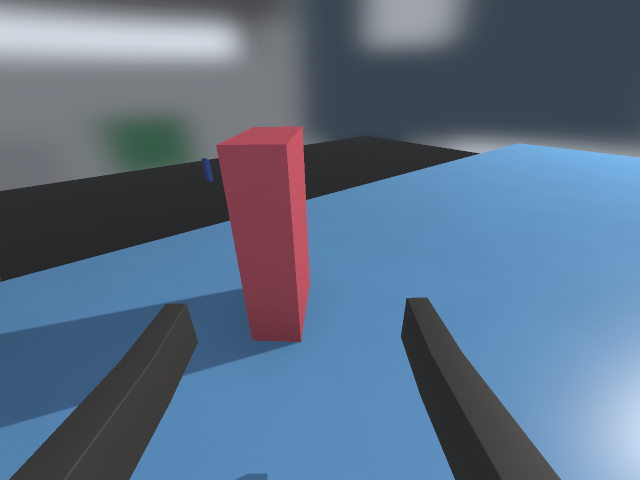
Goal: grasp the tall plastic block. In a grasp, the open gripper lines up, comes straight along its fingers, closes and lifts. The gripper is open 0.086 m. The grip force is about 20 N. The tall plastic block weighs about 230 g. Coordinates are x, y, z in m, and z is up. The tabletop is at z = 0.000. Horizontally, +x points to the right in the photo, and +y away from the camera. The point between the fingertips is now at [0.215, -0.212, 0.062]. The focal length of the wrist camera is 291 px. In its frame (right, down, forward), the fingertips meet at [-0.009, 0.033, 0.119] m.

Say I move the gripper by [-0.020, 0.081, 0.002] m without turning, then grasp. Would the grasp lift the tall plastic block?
Yes
